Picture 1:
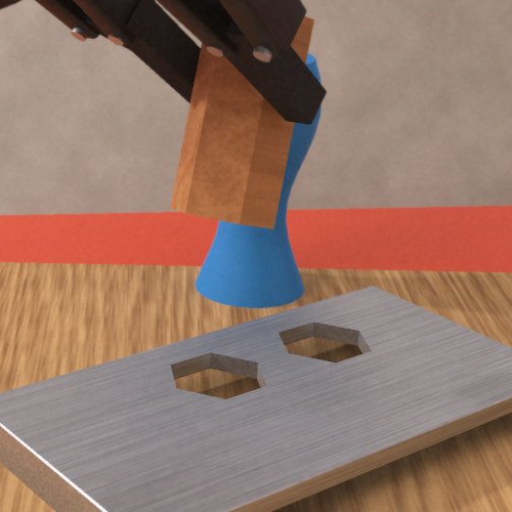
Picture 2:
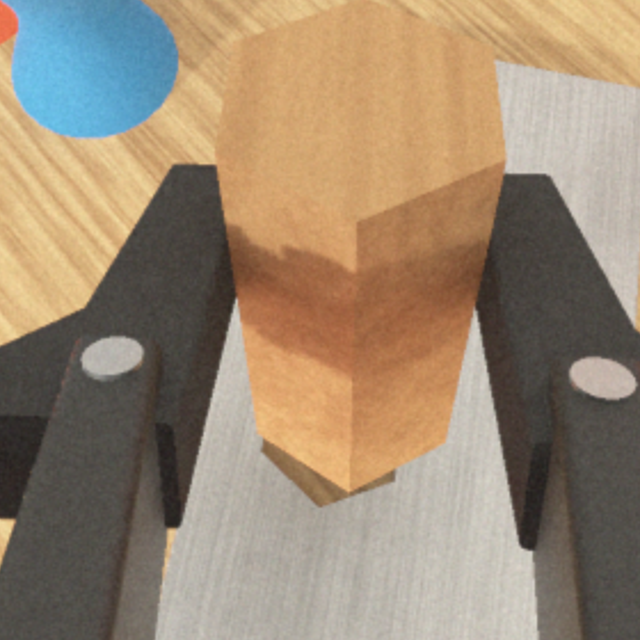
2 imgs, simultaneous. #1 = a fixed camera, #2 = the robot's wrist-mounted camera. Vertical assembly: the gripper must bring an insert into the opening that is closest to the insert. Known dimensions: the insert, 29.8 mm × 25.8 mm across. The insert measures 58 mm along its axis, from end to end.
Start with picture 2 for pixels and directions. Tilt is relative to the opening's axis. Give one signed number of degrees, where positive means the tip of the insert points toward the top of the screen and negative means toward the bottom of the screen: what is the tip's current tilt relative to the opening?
-18
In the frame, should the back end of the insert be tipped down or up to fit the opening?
down
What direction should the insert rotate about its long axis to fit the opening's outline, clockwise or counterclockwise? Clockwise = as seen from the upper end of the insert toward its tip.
Clockwise
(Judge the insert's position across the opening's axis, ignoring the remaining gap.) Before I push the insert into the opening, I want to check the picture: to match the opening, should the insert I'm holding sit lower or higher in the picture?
higher
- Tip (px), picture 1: (221, 218)
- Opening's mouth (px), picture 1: (218, 375)
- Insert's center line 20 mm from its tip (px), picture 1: (235, 147)
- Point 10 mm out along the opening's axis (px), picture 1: (219, 343)
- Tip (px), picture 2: (352, 388)
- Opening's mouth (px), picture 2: (334, 426)
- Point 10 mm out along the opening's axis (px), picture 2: (338, 419)
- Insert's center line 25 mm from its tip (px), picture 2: (355, 292)
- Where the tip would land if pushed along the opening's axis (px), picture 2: (331, 430)
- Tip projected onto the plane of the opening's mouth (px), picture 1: (214, 375)
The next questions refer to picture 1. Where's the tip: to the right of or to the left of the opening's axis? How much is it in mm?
1.1 mm left
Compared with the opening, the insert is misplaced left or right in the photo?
Left
